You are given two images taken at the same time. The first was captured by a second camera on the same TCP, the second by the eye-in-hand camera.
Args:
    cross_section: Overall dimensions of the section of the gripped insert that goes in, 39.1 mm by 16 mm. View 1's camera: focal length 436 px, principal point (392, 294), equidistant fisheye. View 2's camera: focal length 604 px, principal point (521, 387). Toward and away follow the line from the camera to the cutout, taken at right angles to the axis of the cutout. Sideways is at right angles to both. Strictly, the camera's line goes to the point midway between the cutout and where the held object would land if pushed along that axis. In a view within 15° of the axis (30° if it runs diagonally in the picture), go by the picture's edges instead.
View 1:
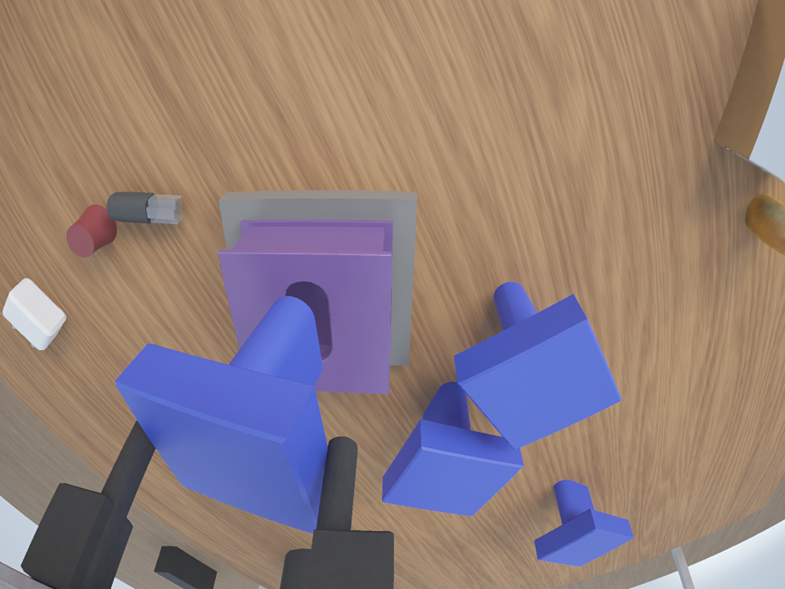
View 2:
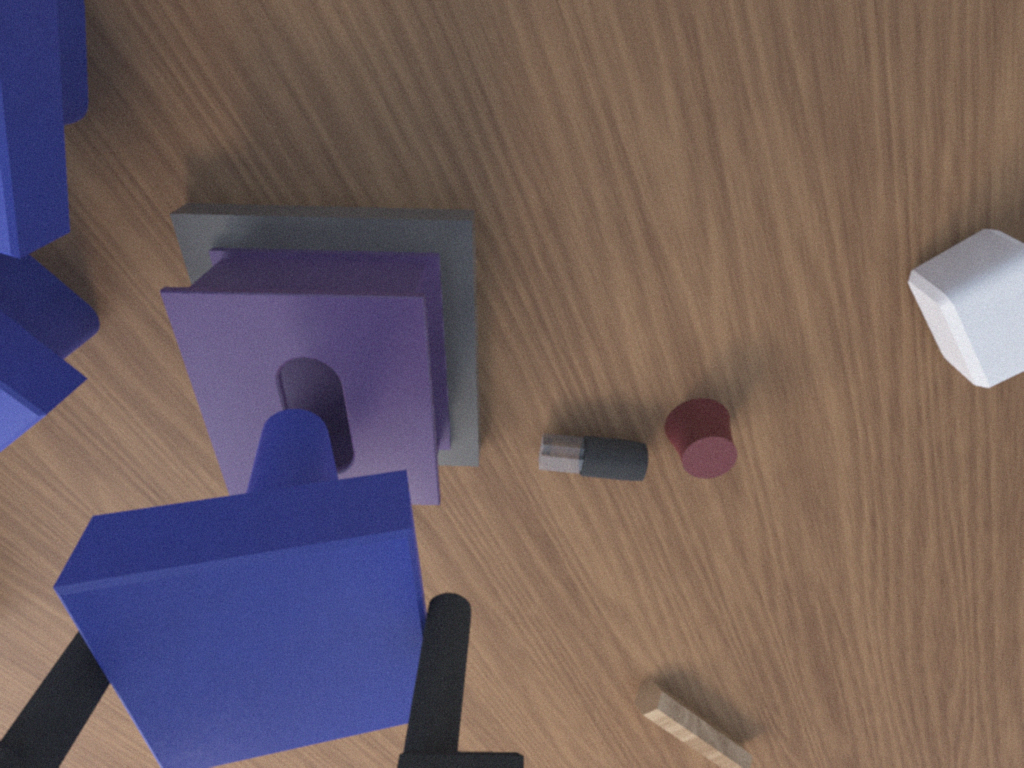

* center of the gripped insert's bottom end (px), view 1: (298, 339)
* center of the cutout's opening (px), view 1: (308, 325)
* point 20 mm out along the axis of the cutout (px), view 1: (299, 358)
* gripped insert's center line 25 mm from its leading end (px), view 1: (268, 388)
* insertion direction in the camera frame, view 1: [0.02, -0.55, 0.83]
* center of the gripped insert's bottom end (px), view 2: (304, 470)
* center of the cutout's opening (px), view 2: (317, 419)
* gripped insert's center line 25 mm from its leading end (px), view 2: (295, 537)
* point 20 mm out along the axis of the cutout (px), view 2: (293, 466)
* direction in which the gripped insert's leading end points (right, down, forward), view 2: [-0.22, -0.50, 0.84]
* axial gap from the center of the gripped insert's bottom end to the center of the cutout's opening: 0.015 m
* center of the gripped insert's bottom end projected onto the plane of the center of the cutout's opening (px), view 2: (321, 434)
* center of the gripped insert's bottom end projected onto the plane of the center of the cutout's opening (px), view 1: (306, 314)
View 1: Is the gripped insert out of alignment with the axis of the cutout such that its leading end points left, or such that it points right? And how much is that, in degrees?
right, 12 deg
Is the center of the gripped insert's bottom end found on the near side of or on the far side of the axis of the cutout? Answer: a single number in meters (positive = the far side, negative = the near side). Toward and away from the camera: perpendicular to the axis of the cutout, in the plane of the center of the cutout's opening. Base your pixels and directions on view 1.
-0.005
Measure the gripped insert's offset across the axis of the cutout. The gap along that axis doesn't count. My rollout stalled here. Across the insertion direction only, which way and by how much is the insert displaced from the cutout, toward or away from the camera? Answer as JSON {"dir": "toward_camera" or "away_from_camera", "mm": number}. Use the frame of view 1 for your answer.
{"dir": "toward_camera", "mm": 5}
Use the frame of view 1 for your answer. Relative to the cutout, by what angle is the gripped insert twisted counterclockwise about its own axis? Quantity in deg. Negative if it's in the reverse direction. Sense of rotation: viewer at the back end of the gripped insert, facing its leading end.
2
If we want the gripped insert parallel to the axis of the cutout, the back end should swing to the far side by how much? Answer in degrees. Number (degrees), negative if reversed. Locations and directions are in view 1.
-7
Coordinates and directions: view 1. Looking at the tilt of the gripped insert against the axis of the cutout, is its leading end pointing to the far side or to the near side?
near side
